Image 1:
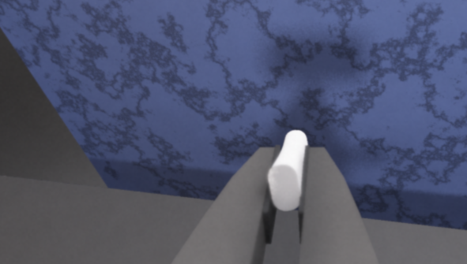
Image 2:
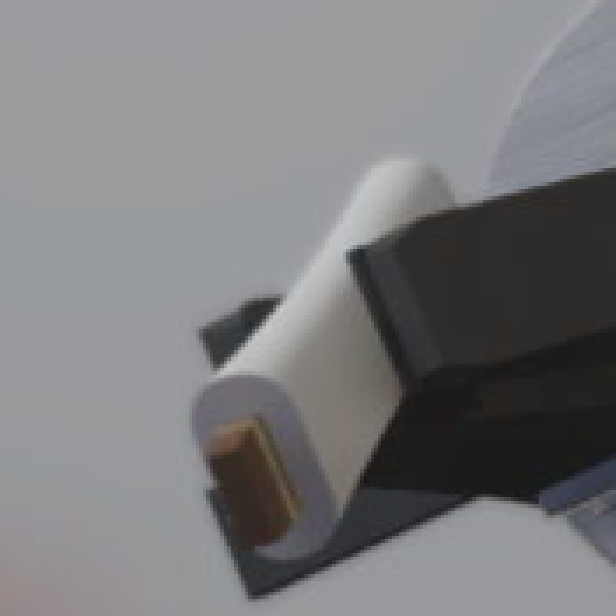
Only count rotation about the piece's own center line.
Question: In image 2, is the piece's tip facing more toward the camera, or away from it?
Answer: Toward
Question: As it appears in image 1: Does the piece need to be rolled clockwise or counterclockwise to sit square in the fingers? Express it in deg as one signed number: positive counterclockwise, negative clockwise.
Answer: -8
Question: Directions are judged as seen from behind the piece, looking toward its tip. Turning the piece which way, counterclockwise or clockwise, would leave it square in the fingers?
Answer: Clockwise
